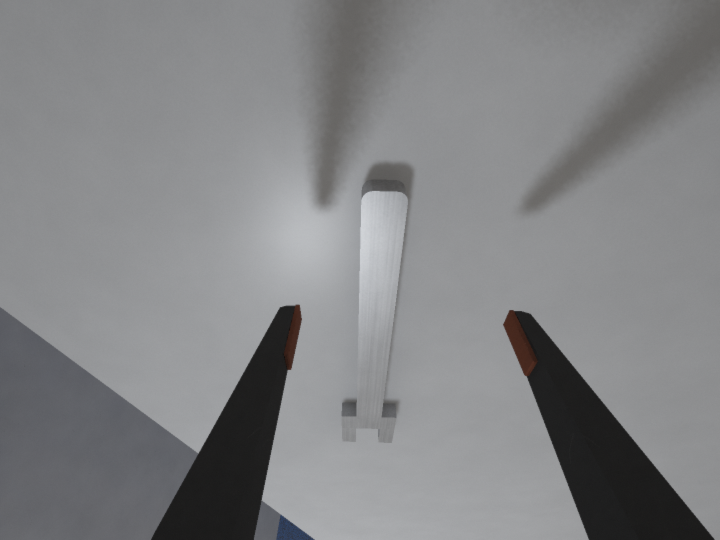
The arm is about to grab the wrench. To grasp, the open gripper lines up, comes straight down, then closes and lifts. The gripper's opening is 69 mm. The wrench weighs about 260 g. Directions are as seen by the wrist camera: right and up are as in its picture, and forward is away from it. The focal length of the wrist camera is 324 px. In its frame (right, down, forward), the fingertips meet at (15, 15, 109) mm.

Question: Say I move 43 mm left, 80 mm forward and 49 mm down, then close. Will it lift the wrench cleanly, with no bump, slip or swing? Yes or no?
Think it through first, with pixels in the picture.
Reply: Open fingertips: (251, 378) and (369, 381)
Their height above the table: 5 mm
Way in: a finger hits the wrench at (370, 389).
Answer: No

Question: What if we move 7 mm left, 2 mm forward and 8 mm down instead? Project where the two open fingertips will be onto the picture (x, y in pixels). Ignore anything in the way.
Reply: (280, 333) and (481, 338)

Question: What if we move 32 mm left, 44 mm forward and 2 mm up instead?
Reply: (250, 296) and (396, 299)
